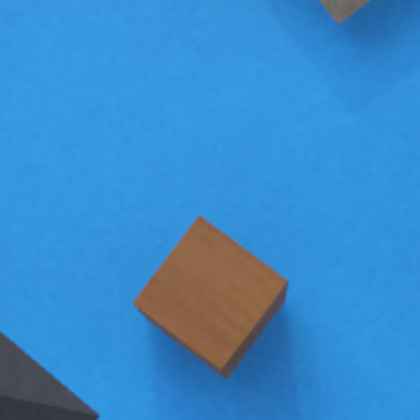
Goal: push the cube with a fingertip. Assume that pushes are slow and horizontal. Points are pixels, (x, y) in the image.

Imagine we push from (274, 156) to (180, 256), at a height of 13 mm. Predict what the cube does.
It slides, and turns counterclockwise by about 35° (seen from above).
